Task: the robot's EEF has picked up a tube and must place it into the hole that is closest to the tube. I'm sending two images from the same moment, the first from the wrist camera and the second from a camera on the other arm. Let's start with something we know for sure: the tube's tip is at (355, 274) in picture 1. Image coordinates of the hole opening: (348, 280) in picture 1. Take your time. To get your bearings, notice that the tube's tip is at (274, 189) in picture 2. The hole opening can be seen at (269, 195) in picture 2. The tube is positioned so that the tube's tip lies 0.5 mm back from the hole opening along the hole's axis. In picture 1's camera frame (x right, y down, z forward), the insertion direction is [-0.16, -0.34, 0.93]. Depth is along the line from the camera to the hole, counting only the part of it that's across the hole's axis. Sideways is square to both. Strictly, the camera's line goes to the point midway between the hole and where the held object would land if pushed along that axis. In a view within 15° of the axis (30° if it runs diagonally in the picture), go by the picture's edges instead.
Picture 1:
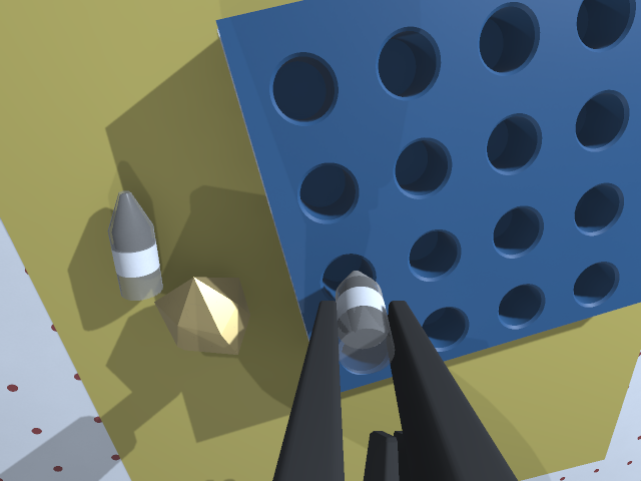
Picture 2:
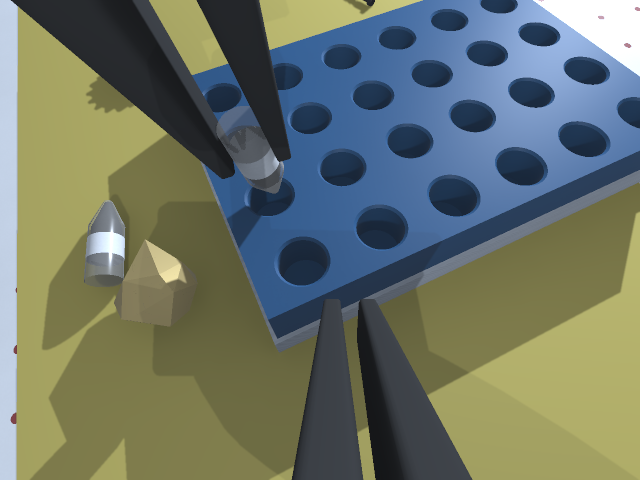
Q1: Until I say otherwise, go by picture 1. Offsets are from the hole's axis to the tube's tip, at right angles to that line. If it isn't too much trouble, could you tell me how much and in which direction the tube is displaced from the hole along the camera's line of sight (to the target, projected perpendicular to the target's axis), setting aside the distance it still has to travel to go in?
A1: 1 mm toward the camera

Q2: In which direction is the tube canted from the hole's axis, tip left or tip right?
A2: right

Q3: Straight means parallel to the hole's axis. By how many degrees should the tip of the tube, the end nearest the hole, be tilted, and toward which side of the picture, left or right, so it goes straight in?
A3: 10° to the left
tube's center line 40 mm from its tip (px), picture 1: (364, 343)
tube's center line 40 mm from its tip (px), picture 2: (243, 132)
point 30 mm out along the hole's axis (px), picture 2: (257, 148)
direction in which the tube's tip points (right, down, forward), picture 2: [0.18, 0.39, 0.90]
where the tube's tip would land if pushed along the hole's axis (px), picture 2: (274, 190)
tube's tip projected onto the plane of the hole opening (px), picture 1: (355, 274)

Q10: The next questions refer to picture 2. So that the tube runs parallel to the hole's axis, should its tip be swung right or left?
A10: left
